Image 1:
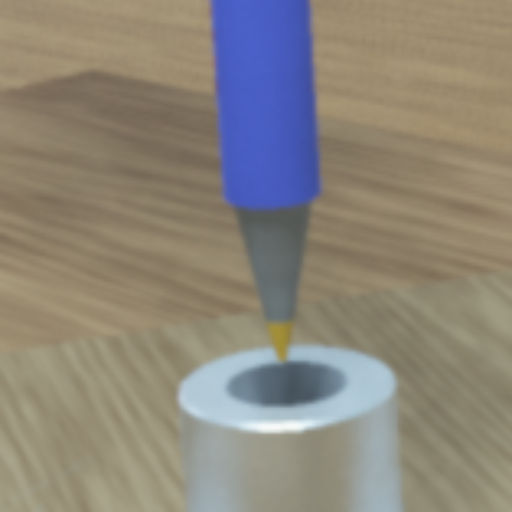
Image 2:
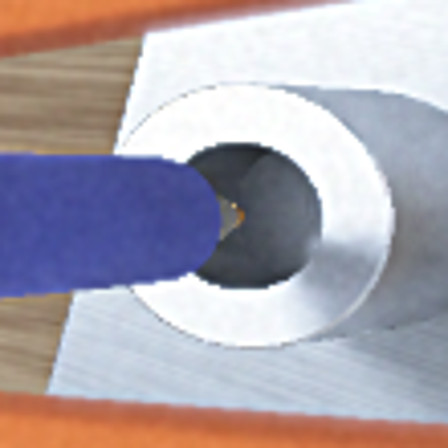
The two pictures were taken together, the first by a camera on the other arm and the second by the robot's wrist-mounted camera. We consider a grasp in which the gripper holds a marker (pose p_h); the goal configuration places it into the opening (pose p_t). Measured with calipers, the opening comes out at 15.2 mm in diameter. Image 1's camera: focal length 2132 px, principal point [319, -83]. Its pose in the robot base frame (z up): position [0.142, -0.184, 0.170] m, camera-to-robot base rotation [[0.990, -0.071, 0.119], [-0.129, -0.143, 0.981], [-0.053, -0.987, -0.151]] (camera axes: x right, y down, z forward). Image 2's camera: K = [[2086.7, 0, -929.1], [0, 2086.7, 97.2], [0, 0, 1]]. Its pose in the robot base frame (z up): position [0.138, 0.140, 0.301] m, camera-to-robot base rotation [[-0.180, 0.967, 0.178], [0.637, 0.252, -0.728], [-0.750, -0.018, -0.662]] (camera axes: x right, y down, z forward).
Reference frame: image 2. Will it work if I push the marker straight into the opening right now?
Yes. It's lined up and straight, so guide it straight in.
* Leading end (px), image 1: [282, 359]
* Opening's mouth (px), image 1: [286, 383]
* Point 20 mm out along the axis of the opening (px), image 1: [277, 225]
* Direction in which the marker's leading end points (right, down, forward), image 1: [0.06, 0.99, 0.15]
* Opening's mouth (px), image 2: [239, 215]
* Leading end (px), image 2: [238, 215]
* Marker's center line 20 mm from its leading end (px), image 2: [156, 219]
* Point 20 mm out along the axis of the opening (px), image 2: [158, 219]
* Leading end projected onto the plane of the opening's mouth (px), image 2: [249, 215]
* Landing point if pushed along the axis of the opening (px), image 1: [283, 381]
